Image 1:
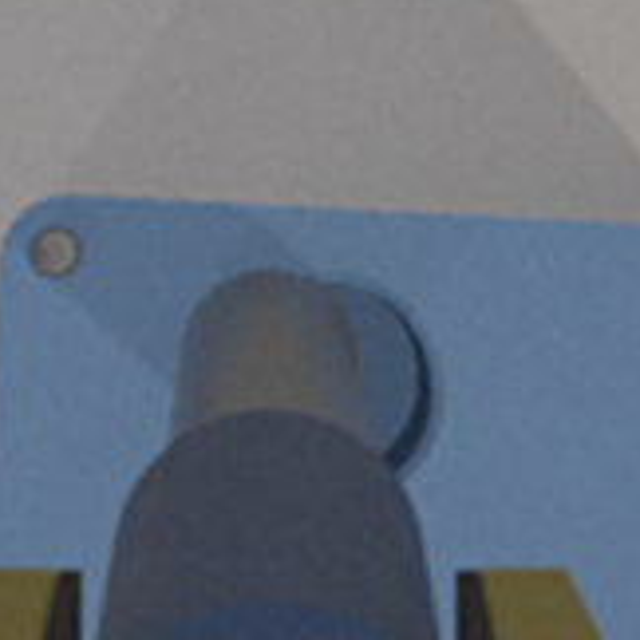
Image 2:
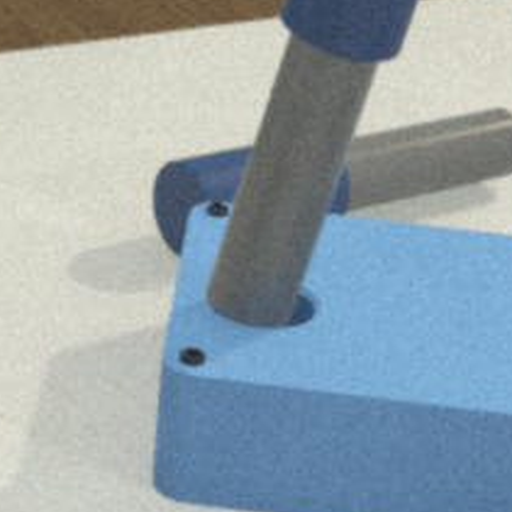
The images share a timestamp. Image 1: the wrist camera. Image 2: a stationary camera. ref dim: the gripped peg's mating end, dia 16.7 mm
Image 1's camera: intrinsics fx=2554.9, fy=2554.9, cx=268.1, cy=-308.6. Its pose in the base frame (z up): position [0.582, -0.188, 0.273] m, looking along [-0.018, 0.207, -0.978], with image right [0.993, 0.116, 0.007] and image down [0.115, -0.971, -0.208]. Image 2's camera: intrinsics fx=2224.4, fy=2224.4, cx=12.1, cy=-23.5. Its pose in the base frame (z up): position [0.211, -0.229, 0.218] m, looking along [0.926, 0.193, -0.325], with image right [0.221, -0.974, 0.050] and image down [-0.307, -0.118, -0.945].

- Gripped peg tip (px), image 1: (268, 358)
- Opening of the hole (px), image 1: (329, 390)
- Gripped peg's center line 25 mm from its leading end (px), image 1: (268, 437)
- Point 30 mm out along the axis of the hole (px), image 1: (340, 412)
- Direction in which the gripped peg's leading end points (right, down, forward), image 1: [0.00, 0.00, 1.00]
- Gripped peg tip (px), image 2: (247, 304)
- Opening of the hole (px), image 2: (262, 300)
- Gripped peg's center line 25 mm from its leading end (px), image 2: (287, 187)
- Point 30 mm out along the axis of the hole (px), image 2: (276, 154)
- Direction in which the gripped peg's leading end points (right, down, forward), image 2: [-0.25, 0.90, 0.34]
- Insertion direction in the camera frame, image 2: [-0.05, 0.94, 0.32]
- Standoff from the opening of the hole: 1.9 mm
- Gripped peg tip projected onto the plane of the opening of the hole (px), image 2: (246, 313)
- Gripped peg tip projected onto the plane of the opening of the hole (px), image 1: (268, 357)
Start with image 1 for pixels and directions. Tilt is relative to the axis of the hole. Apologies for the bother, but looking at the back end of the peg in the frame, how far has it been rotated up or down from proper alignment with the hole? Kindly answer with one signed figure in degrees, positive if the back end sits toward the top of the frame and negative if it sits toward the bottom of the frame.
-12.0°
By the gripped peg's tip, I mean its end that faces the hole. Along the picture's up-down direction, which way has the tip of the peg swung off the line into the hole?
Upward
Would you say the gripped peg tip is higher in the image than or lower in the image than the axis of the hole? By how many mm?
3.0 mm higher
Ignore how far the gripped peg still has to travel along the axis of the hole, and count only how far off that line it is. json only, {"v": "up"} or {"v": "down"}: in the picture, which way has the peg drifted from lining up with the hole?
{"v": "up"}
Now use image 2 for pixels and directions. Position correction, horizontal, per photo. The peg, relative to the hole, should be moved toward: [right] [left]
Right
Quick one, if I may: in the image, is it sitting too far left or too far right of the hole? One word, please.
left
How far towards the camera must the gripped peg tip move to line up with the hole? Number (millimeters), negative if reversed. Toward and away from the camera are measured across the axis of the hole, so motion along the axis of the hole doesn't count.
-5.8
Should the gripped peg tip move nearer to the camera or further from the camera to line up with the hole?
Further
